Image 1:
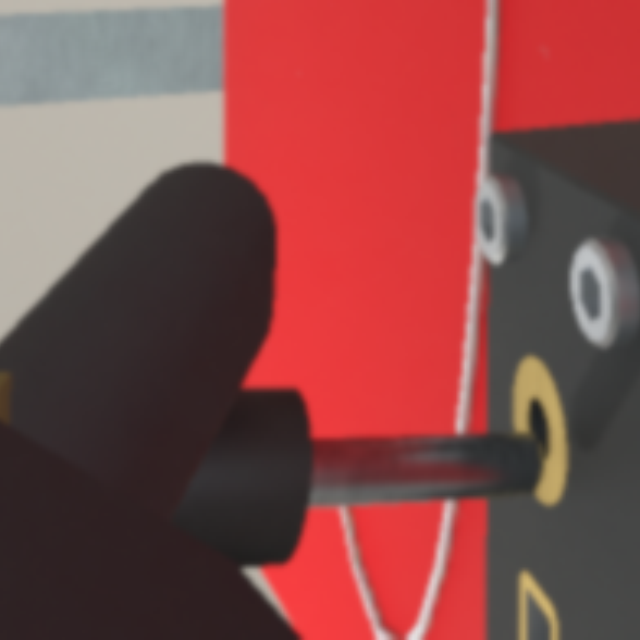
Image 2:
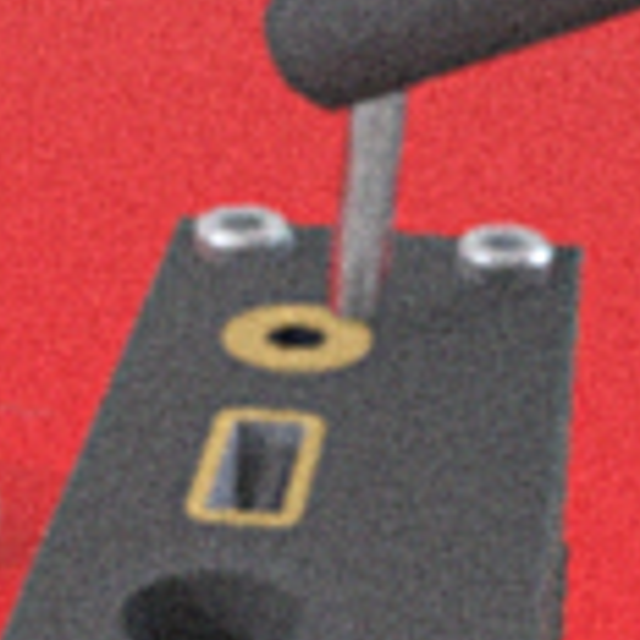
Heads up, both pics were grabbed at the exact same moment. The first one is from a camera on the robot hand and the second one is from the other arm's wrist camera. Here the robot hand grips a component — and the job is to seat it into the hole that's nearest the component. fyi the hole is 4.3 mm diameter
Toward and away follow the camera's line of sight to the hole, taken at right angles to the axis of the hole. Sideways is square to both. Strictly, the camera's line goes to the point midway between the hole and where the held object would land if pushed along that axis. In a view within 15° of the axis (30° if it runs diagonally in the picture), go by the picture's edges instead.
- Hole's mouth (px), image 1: (539, 429)
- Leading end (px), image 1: (535, 463)
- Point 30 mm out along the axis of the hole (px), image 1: (108, 513)
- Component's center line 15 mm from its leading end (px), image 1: (331, 471)
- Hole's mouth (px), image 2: (297, 337)
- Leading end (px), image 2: (354, 319)
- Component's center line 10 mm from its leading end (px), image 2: (370, 174)
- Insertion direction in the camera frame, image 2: [-0.04, 0.91, 0.41]
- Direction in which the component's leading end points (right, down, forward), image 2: [-0.11, 0.96, 0.25]
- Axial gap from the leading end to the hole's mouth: 1.9 mm
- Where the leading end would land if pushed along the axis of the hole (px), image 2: (353, 345)
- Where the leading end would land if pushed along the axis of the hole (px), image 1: (560, 458)
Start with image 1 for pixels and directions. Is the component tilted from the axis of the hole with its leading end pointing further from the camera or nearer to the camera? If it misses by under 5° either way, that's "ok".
Further
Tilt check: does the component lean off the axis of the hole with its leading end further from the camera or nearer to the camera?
Further
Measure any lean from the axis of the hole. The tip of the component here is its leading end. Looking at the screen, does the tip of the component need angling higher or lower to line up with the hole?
Higher
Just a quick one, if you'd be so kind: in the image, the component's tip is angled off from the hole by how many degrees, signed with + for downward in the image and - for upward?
+7.3°
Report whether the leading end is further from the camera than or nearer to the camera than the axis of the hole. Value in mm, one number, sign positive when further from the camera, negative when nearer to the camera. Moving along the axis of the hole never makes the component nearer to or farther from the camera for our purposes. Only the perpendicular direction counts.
-3.3
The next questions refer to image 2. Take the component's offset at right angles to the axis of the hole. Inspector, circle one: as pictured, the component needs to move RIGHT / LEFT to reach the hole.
Left
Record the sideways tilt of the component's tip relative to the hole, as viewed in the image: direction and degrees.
Left, 4.1°
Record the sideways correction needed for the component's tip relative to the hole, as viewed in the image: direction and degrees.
Right, 4.1°
